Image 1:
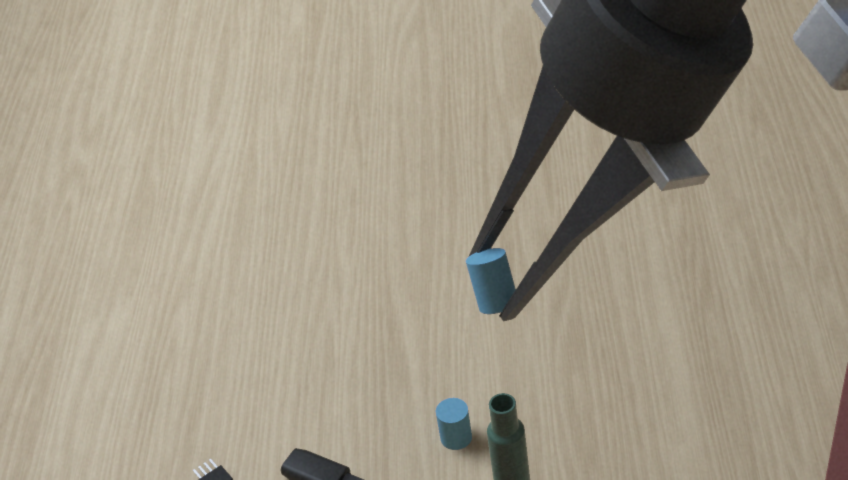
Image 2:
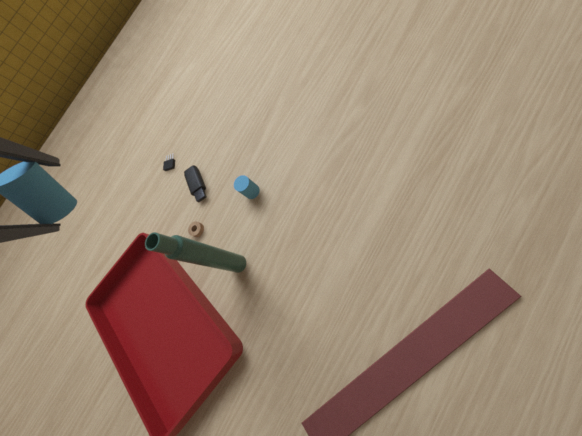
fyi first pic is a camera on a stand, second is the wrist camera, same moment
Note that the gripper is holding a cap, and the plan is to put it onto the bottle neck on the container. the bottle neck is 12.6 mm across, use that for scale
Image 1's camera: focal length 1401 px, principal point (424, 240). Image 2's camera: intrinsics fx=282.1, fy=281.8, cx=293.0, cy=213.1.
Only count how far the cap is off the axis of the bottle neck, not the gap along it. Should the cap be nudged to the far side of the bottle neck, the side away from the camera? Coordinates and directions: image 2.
Yes
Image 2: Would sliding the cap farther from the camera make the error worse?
No
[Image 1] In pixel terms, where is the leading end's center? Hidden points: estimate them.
(499, 305)
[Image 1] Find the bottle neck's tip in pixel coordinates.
(502, 403)
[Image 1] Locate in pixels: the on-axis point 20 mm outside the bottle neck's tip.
(498, 374)
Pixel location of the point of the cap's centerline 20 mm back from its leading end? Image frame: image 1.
(487, 263)
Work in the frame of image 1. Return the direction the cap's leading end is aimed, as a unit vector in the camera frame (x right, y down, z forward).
[0.26, 0.92, 0.29]
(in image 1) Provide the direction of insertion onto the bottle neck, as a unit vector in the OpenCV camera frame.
[0.12, 0.73, 0.67]
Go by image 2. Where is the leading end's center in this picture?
(59, 211)
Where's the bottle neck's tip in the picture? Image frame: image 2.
(152, 241)
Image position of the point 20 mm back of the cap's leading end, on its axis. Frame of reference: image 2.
(20, 179)
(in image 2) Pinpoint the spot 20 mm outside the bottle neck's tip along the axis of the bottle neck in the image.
(125, 234)
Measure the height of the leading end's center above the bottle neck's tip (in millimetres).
59.7 mm
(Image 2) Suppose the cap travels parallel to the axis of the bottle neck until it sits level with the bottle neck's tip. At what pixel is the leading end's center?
(158, 238)
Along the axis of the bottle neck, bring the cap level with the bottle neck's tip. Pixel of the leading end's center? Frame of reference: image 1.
(509, 396)
